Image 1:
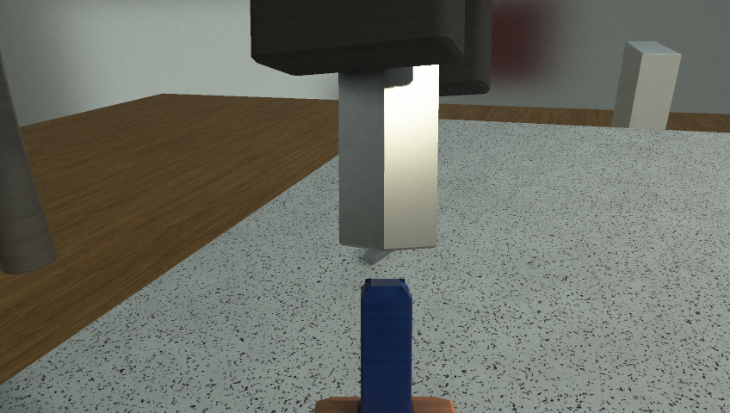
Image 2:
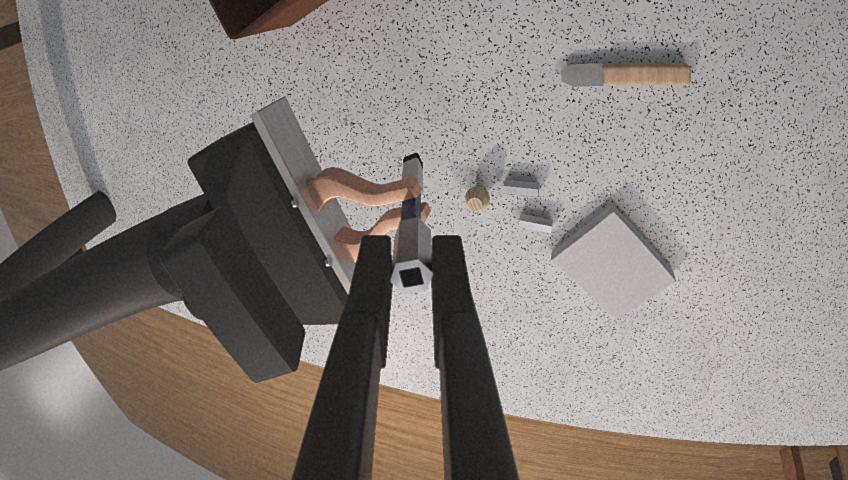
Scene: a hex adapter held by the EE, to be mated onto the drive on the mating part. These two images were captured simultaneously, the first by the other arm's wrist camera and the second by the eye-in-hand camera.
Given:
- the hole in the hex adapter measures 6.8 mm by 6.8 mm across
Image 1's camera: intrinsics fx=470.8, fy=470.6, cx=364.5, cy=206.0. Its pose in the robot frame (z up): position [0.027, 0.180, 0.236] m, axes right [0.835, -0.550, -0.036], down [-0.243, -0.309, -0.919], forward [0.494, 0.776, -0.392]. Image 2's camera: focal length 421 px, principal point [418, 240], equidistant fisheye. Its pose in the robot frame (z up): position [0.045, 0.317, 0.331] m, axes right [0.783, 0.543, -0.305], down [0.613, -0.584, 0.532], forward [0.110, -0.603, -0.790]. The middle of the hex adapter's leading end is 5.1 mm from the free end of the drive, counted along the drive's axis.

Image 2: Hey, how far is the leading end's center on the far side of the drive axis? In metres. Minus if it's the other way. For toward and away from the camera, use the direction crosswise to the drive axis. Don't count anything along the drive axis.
0.0003
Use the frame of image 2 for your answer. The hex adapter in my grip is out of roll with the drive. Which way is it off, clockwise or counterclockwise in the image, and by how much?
Clockwise, by 9°.
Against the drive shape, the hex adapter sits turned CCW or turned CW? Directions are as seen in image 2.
CW
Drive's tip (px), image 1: [385, 282]
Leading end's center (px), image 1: [390, 242]
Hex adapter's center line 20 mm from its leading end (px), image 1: [390, 84]
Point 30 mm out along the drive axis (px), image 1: [386, 42]
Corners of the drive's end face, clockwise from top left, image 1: [365, 277], [404, 277], [407, 287], [365, 287]
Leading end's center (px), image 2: [412, 232]
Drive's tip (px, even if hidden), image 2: [410, 225]
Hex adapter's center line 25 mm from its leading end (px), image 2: [411, 269]
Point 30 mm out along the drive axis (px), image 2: [409, 268]
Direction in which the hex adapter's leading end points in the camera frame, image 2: [0.00, -0.49, 0.87]
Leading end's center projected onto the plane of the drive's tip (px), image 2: [412, 226]
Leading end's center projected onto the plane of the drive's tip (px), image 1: [389, 281]
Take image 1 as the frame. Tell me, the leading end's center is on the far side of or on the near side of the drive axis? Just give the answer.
Far side
